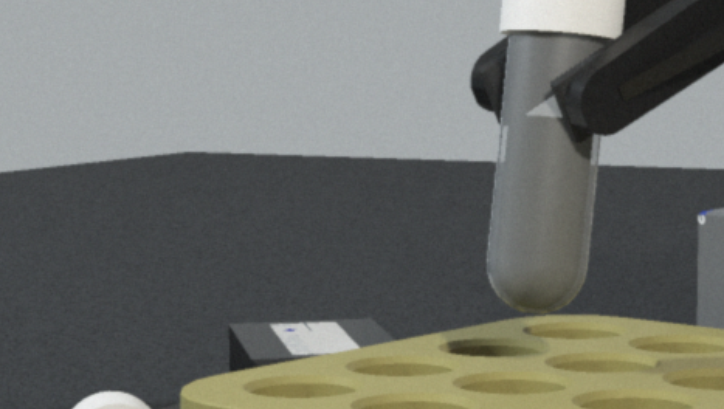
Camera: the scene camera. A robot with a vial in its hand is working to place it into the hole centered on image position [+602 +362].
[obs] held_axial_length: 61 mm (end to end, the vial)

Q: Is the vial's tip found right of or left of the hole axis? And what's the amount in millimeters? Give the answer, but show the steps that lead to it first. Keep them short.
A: Tip at (532, 312), hole at (602, 362)
Gap along the axis ≈ 10.1 mm
Pushed straight in, it lands at (532, 369)
Its miss has a component of 70.4 px left
Scale that way ≈ 5.76 px/mm
Offset = 70.4 / 5.76 = 12.2 mm
Answer: left, 12.2 mm
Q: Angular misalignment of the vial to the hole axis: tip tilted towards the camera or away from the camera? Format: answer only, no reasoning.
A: towards
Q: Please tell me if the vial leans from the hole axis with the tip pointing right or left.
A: left
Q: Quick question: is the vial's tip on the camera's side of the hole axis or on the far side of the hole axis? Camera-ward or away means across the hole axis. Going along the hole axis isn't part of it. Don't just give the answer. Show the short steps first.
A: Tip at (532, 312), hole at (602, 362)
Gap along the axis ≈ 10.1 mm
Pushed straight in, it lands at (532, 369)
Its miss has a component of 8.1 px towards the camera
Scale that way ≈ 1.02 px/mm
Offset = 8.1 / 1.02 = 7.9 mm
Answer: camera's side
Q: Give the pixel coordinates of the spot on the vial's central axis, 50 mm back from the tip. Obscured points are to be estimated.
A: (561, 22)
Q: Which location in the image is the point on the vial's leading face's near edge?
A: (532, 313)
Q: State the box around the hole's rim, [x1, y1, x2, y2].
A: [551, 353, 654, 371]
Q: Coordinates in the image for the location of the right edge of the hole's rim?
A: (654, 362)
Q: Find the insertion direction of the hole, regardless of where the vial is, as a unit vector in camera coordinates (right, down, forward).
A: [0.02, 0.99, 0.16]
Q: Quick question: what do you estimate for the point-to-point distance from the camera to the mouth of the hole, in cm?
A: 35.4 cm
